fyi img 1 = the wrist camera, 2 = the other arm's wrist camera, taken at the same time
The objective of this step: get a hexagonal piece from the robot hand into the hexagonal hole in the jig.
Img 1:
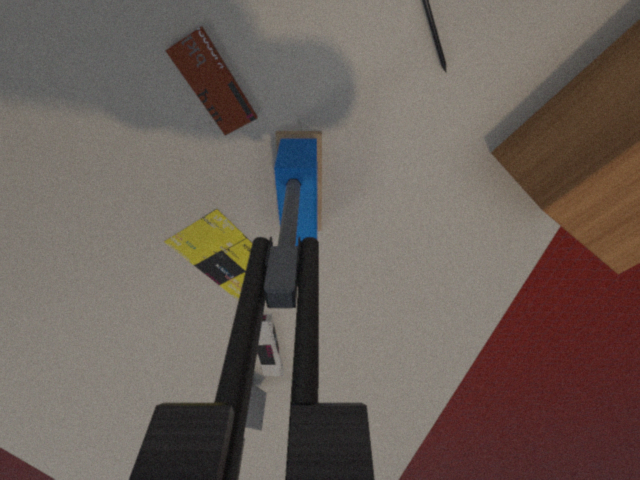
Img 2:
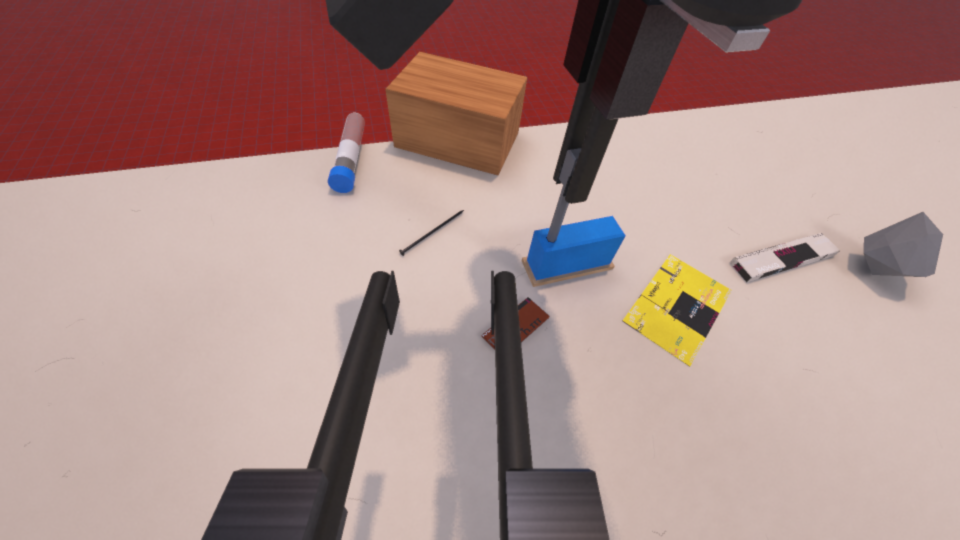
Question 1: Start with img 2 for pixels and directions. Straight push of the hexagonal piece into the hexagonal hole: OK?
Yes. It's lined up and straight, so push it straight in.
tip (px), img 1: [293, 185]
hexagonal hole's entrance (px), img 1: [293, 184]
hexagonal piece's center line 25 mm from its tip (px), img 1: [290, 214]
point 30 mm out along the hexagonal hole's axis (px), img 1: [289, 220]
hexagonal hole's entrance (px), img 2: [551, 238]
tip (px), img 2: [551, 238]
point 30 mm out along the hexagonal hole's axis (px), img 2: [560, 208]
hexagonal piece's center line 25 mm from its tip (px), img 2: [559, 214]
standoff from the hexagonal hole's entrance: 0.2 mm
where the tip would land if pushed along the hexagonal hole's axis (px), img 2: [551, 238]
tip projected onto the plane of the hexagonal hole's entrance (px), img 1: [293, 184]
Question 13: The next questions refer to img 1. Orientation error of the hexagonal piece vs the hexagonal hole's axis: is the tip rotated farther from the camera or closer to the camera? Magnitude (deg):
0.3° closer
